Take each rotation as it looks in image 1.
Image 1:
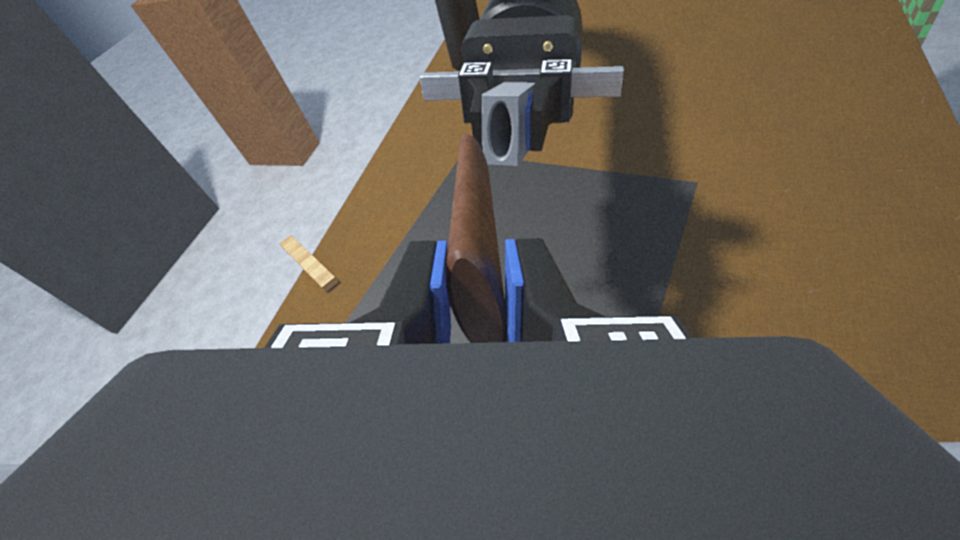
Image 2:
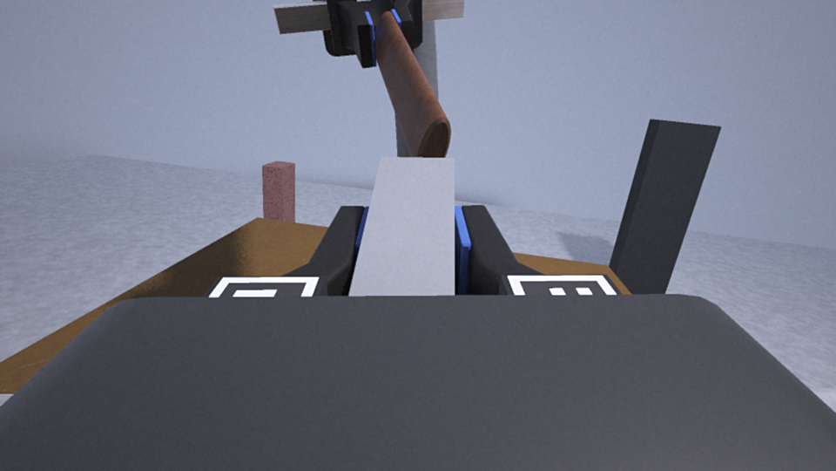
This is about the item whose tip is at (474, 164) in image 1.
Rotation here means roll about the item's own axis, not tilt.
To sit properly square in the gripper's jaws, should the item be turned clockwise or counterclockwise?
Clockwise

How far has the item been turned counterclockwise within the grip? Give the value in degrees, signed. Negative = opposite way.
16
